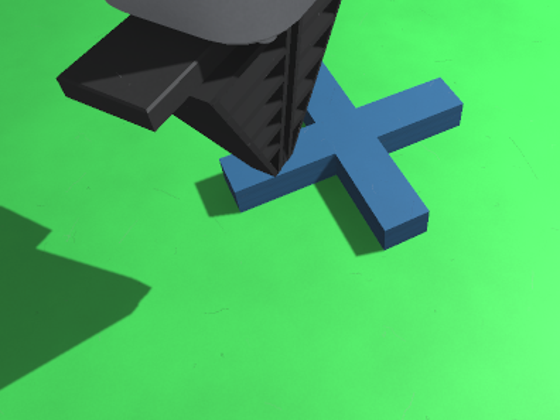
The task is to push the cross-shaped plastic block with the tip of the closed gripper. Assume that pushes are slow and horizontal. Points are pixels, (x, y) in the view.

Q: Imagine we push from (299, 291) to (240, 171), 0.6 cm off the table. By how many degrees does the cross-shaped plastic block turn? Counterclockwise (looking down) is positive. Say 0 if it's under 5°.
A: -21
